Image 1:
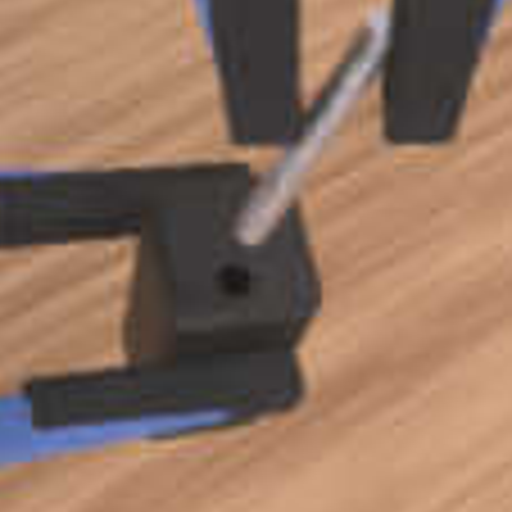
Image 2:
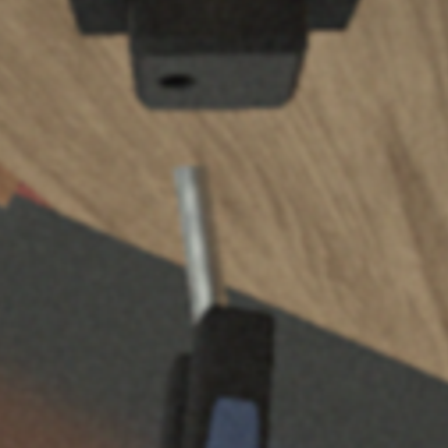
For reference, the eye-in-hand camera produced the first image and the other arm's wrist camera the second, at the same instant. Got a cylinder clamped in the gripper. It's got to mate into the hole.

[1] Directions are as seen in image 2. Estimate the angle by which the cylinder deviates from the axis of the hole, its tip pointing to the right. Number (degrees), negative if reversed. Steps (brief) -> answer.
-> Tip at [190, 167]
10 mm back along its center line: [201, 243]
If it were straight, that would be at [192, 242]
The difference has a component of 9.3 px to the right
At about 7.89 px/mm, that's 9.3 / 7.89 = 1.2 mm
Its tail end leans asin(1.2 / 10) = 7° that way, so its tip points to the left
So: -7
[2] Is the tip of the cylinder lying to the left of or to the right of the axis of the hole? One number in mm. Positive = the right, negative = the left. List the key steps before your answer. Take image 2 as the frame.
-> Tip at [190, 167], hole at [177, 82]
Gap along the axis ≈ 11.8 mm
Pushed straight in, it lands at [188, 83]
Its miss has a component of 11.2 px to the right
Scale that way ≈ 7.57 px/mm
Offset = 11.2 / 7.57 = 1.5 mm
So: 1.5
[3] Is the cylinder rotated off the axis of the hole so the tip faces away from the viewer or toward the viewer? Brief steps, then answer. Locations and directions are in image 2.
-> If it were straight, the cylinder would be seen about 72° from end-on
It's seen about 87° from end-on
Its tail end leans 87 - 72 = 15° away from the viewer, so its tip points toward the viewer
So: Toward
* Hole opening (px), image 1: [235, 279]
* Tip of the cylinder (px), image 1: [250, 230]
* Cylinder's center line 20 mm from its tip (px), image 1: [315, 132]
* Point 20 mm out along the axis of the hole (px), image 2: [180, 227]
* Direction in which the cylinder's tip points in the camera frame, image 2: [-0.14, -0.99, 0.04]
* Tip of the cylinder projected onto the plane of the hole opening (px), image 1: [236, 269]
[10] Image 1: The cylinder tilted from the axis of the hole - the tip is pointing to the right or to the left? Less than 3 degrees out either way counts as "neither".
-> Left
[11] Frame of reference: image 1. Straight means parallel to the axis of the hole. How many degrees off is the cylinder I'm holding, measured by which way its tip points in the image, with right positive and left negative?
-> -9°
